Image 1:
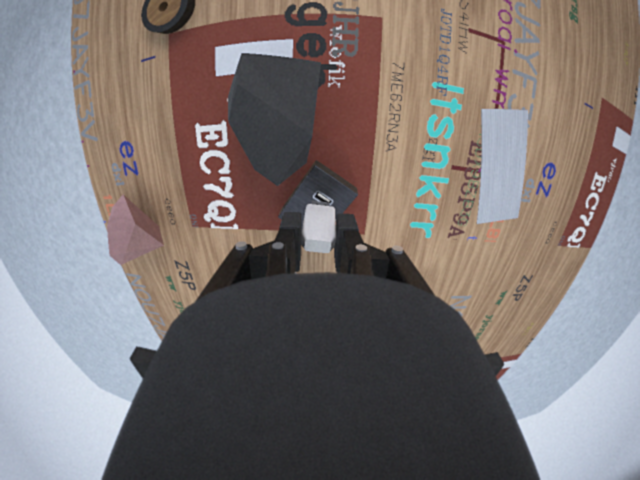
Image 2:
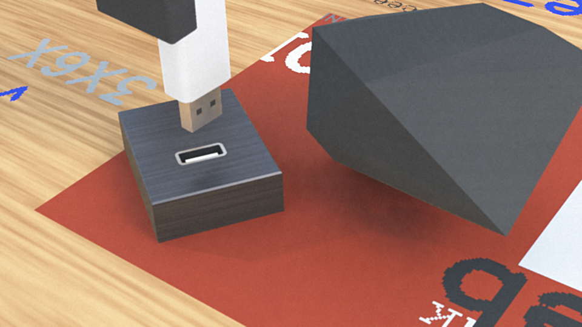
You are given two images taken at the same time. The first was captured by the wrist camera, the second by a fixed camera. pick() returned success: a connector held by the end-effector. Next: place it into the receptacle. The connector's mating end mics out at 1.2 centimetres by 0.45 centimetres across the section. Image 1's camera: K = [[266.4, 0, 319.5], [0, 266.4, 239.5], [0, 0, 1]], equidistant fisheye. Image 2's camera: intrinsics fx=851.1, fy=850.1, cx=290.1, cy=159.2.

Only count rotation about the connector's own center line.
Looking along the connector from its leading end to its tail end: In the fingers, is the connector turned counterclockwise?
Yes
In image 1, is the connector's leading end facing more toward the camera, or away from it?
Away
